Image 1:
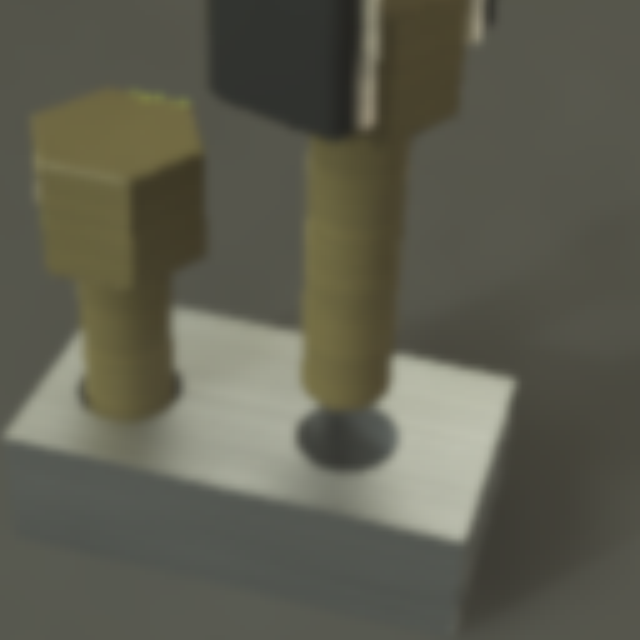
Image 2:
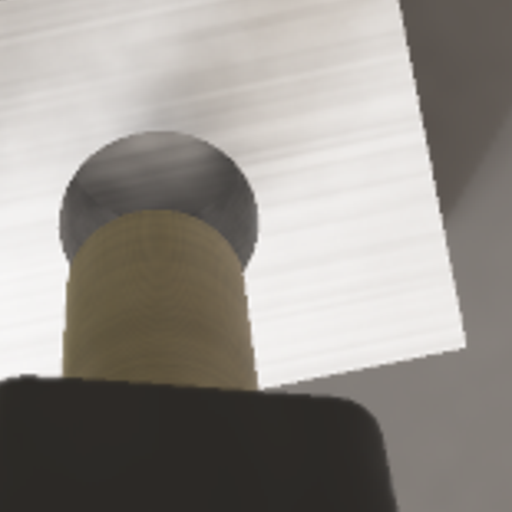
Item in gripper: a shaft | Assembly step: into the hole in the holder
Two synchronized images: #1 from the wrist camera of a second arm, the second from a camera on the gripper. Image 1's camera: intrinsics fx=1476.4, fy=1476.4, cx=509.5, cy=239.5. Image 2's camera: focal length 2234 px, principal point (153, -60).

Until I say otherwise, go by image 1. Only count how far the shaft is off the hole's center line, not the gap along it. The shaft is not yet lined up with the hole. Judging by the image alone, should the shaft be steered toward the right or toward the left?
Toward the right
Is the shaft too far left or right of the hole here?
left
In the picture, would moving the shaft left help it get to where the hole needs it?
No
